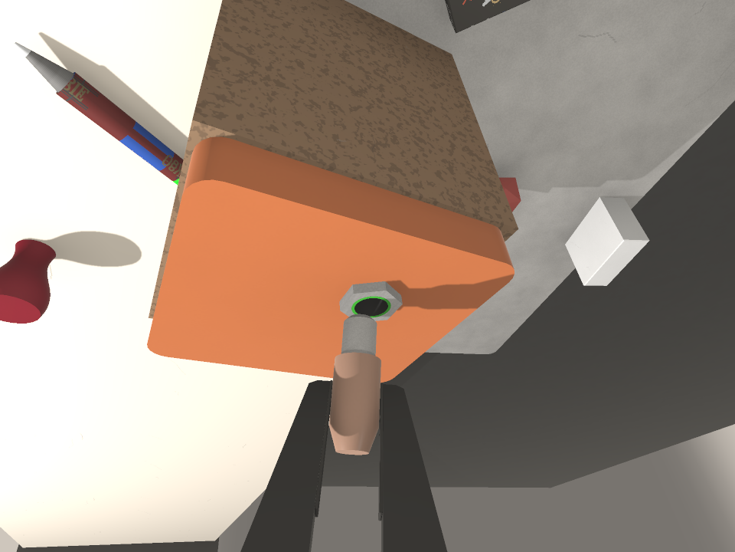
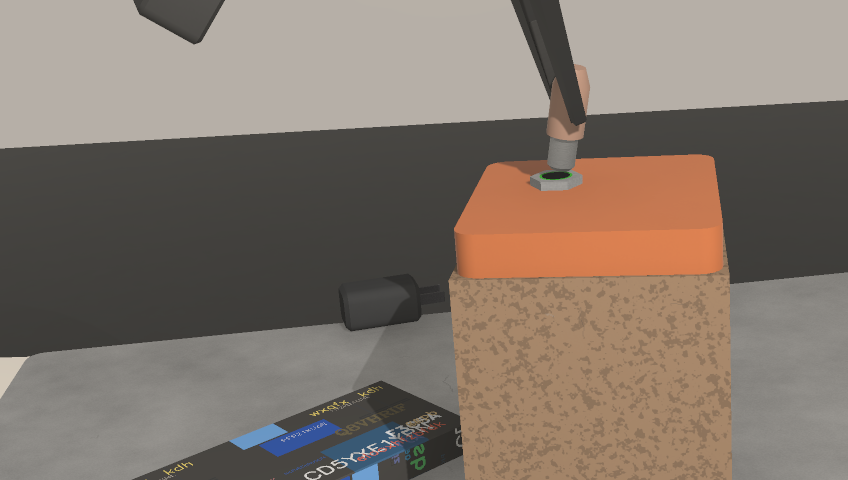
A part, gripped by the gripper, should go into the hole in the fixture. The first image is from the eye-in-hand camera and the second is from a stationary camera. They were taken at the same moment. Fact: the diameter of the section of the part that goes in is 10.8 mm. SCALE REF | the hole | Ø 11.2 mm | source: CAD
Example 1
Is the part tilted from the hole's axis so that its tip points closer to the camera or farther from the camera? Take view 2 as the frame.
Farther
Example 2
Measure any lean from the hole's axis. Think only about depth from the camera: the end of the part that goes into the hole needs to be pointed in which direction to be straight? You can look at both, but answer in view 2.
Toward the camera
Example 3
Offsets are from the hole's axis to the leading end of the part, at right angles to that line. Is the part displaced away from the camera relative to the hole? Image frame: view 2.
No
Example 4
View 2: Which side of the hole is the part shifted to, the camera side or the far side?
The camera side, 3.3 mm.
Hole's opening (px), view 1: (371, 307)
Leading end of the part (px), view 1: (360, 318)
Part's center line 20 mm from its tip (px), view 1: (356, 379)
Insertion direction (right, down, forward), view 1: [-0.08, -0.80, 0.59]
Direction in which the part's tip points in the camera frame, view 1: [0.05, -0.87, 0.48]
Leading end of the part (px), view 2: (560, 168)
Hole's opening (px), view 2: (555, 175)
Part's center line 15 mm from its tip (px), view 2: (565, 131)
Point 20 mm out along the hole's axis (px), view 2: (553, 126)
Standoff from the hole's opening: 3.7 mm
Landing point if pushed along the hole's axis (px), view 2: (560, 177)
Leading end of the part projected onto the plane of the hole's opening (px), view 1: (359, 309)
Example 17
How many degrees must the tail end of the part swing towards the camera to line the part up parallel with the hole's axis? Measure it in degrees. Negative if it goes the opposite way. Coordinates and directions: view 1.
+7.4
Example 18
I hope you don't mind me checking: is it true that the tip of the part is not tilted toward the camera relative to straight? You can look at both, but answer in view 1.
No
